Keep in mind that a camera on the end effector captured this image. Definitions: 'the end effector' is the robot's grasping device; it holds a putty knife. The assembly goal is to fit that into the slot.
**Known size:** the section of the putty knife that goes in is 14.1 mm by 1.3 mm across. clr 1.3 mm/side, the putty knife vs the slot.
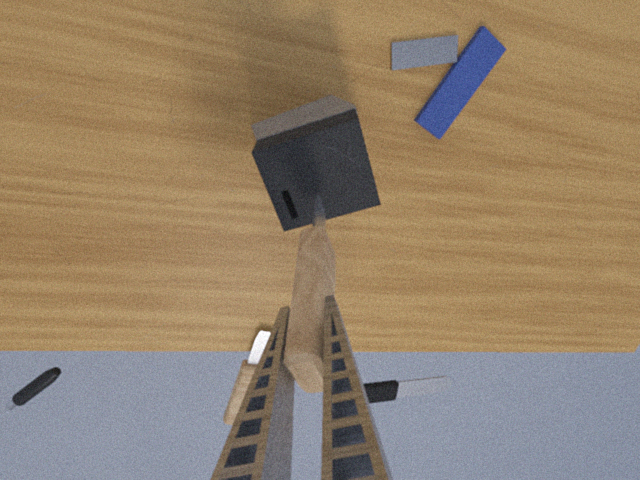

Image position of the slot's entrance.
(289, 204)
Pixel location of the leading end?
(321, 201)
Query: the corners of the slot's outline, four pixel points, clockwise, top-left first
(280, 191), (288, 189), (298, 217), (291, 219)
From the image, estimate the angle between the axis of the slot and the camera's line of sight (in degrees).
25.6 deg
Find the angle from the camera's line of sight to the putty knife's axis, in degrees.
34.4 deg
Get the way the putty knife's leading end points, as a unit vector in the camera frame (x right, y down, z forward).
[0.05, -0.64, 0.77]
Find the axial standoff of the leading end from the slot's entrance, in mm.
1.0 mm
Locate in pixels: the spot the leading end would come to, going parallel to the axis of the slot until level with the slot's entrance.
(321, 200)
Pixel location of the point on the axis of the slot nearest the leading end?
(289, 205)
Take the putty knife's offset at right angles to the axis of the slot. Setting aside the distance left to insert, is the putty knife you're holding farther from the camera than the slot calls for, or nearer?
Nearer
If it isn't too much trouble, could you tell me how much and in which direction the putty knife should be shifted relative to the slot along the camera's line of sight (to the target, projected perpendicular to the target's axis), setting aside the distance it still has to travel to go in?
4.0 mm away from the camera
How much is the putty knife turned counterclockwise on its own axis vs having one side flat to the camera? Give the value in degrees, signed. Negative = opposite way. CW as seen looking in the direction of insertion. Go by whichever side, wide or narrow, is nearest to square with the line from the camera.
+21.3
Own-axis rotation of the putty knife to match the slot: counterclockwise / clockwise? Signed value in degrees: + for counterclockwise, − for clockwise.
-0.4
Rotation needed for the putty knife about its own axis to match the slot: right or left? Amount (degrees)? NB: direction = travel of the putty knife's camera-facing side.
right, 0.4 deg
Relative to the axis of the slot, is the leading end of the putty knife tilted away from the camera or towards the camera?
towards
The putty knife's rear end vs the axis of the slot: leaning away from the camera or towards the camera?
away
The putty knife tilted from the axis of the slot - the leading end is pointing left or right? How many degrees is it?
right, 1.2 deg
